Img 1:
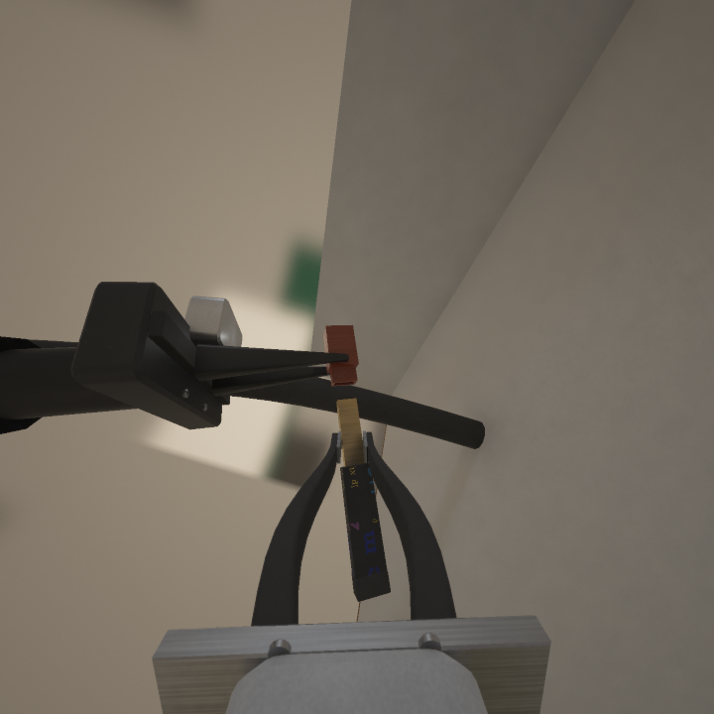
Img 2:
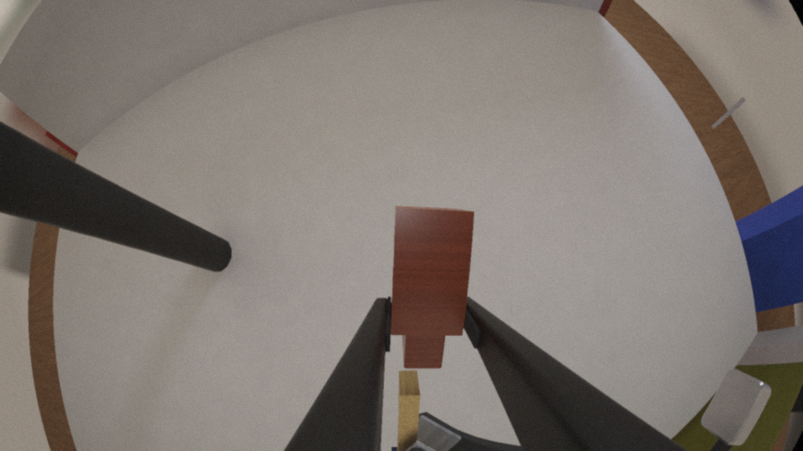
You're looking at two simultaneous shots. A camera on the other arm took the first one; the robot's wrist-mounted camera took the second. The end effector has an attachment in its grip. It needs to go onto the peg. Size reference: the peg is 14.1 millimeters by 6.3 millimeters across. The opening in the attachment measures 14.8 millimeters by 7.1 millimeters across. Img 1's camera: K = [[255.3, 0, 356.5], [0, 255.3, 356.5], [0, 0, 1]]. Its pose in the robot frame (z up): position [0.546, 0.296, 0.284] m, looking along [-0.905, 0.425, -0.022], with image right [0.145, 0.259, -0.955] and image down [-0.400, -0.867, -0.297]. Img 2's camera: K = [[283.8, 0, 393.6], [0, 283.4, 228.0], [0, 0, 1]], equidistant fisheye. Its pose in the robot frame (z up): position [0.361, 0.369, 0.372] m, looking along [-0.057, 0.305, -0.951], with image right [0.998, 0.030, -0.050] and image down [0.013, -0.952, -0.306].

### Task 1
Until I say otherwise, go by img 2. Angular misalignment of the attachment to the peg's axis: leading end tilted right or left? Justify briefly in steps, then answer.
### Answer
Leading end at [420, 352]
30 mm back along its center line: [427, 258]
If it were straight, that would be at [423, 258]
The difference has a component of 3.6 px right
At about 3.61 px/mm, that's 3.6 / 3.61 = 1.0 mm
Its rear end leans asin(1.0 / 30) = 2° that way, so its leading end points left
Answer: left
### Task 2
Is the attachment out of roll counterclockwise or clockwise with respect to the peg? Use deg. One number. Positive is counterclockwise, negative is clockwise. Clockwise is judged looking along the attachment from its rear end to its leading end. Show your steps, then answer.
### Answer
Across its leading end, its midline runs from [402, 352] to [437, 352]
Matched to the peg, that would run from [402, 352] to [437, 352]
So it's rolled about 0°
Answer: 0
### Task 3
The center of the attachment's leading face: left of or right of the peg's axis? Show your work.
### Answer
Leading end at [420, 352], peg at [408, 382]
Gap along the axis ≈ 11.8 mm
Pushed straight on, it lands at [418, 382]
Its miss has a component of 9.8 px right
Scale that way ≈ 3.09 px/mm
Offset = 9.8 / 3.09 = 3.2 mm
Answer: right
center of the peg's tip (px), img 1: [346, 400]
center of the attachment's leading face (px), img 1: [344, 383]
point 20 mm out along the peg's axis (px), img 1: [342, 374]
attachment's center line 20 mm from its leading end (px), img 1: [341, 358]
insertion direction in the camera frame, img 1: [0.15, 0.91, -0.38]
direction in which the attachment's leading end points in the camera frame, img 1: [0.14, 0.93, -0.35]
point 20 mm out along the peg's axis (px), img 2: [410, 329]
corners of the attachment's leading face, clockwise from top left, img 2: [402, 338], [433, 339], [442, 369], [403, 369]
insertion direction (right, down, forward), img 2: [-0.01, 0.99, 0.10]
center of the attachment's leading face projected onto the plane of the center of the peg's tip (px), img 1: [346, 399]
